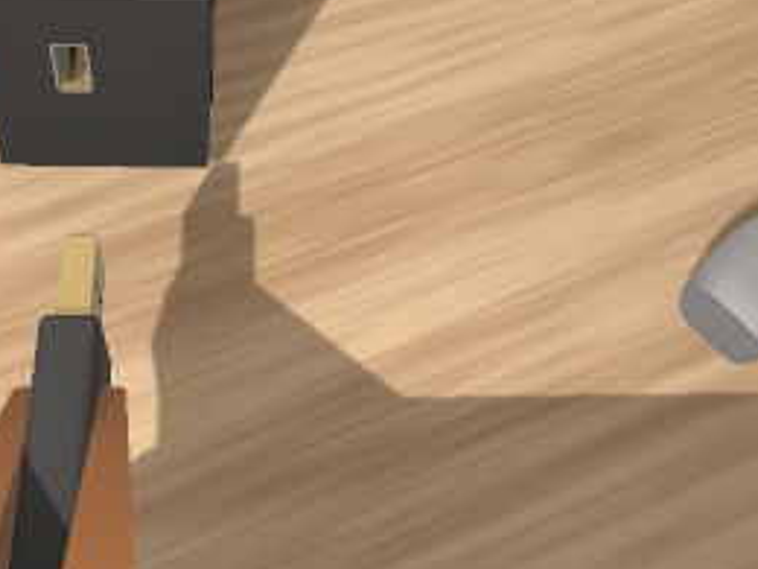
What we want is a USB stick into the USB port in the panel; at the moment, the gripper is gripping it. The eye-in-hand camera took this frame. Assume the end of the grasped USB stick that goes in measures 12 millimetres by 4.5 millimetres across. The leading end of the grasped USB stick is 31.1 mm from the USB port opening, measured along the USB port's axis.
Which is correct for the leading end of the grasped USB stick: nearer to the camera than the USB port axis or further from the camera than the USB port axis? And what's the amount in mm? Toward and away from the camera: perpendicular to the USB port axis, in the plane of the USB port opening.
Nearer, 1.1 mm
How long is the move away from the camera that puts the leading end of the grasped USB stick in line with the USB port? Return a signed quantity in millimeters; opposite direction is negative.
1.1
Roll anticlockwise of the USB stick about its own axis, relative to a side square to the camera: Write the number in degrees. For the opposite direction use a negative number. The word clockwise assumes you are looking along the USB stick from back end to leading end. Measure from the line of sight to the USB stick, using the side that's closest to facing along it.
9
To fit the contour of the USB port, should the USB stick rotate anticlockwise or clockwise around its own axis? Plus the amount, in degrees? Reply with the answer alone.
Clockwise, 2°
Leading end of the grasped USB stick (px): (85, 253)
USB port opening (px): (71, 68)
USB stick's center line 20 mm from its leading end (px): (71, 401)
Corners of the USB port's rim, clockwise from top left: (51, 45), (84, 45), (90, 90), (59, 89)
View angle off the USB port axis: 56°
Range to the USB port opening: 17.6 cm
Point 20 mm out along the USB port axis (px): (57, 182)
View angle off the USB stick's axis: 65°
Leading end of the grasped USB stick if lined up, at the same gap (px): (49, 254)
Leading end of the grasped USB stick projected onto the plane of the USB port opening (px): (104, 67)
